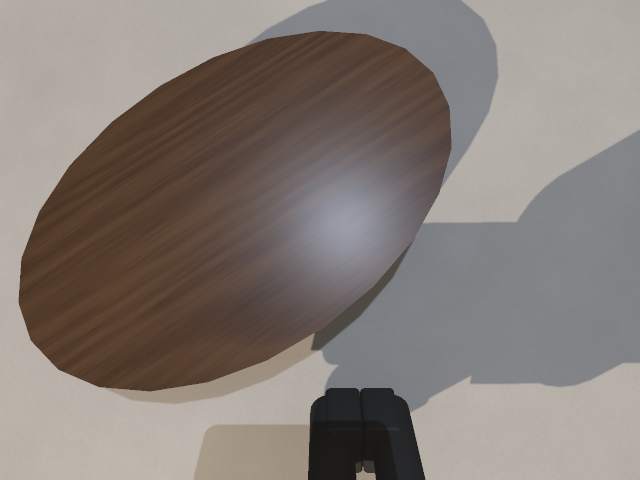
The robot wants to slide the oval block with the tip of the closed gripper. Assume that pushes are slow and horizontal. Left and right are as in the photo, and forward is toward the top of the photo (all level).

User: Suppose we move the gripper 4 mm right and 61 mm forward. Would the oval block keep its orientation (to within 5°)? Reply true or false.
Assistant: false

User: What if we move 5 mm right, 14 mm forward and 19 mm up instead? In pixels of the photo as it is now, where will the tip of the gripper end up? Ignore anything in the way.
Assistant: (380, 366)
